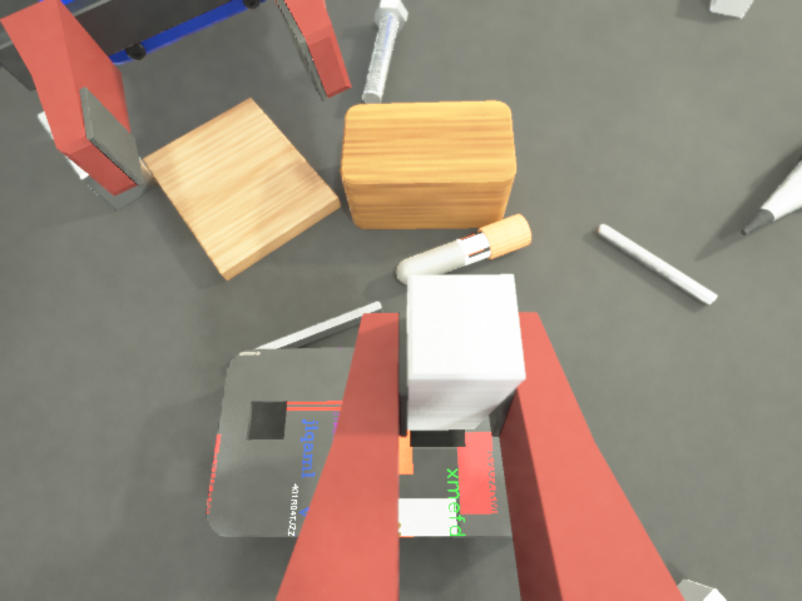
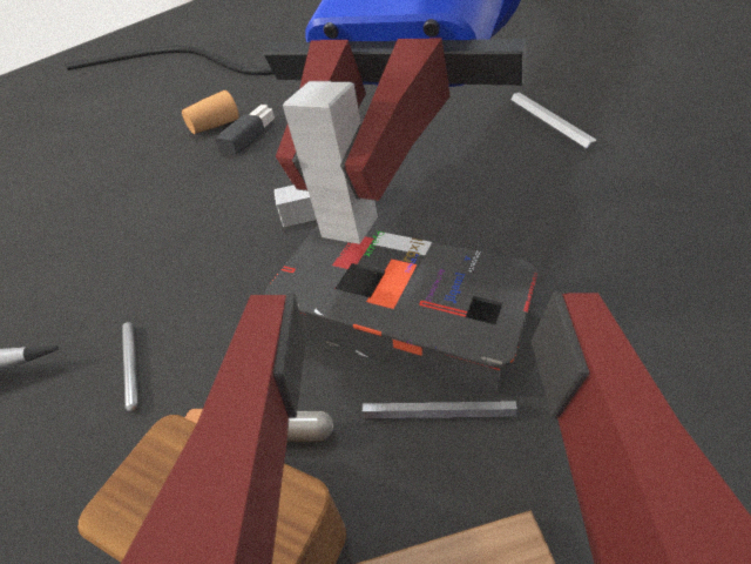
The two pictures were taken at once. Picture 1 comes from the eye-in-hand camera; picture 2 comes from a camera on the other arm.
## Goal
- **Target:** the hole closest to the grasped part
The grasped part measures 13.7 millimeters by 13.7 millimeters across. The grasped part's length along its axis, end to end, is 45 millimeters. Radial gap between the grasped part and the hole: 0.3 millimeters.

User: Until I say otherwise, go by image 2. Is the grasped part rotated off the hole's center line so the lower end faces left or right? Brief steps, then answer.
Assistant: Lower end at (350, 228)
30 mm back along its center line: (330, 144)
If it were straight, that would be at (334, 143)
The difference has a component of 4.5 px left
At about 3.59 px/mm, that's 4.5 / 3.59 = 1.3 mm
Its top leans asin(1.3 / 30) = 2° that way, so its lower end points right
So: right
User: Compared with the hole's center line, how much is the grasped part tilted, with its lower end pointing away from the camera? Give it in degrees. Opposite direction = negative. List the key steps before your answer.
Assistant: If it were straight, the grasped part would be seen about 52° from end-on
It's seen about 53° from end-on
Its top leans 53 - 52 = 1° away from the camera, so its lower end points toward the camera
So: -1
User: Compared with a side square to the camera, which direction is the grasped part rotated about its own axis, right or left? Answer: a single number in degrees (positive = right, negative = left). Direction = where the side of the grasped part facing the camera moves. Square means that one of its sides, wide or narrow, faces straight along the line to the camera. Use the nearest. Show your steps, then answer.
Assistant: Across its lower end, its midline runs from (333, 225) to (367, 231)
Square to the camera, that would run from (331, 232) to (369, 224)
So it's rolled about 34° left
So: -34
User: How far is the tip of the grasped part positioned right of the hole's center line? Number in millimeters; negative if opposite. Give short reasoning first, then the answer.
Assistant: Lower end at (350, 228), hole at (360, 279)
Gap along the axis ≈ 24.6 mm
Pushed straight in, it lands at (360, 281)
Its miss has a component of 1.1 px left
Scale that way ≈ 2.74 px/mm
Offset = 1.1 / 2.74 = 0.4 mm
So: -0.4
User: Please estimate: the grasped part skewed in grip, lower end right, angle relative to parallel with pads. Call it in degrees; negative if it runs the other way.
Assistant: 0
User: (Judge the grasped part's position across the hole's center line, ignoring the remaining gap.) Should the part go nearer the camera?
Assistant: No
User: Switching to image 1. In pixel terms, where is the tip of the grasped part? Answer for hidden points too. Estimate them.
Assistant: (439, 397)
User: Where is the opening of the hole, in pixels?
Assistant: (436, 418)
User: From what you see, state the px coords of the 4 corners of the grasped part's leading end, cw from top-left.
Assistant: (409, 368), (466, 368), (470, 427), (409, 427)
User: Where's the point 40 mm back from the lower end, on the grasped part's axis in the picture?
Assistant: (459, 335)
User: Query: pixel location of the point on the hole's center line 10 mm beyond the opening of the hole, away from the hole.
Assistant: (437, 412)
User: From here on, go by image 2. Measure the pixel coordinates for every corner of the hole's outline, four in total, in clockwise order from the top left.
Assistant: (351, 262), (386, 270), (370, 298), (334, 288)
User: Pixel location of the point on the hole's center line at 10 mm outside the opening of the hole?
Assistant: (357, 259)
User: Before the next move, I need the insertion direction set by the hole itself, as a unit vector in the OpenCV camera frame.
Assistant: [0.10, 0.70, 0.71]
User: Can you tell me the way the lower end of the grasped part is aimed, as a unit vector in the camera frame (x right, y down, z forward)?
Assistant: [0.15, 0.70, 0.70]
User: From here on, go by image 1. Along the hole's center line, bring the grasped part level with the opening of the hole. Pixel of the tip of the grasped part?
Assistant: (436, 415)
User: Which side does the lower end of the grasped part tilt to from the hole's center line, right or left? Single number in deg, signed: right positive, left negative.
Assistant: -2
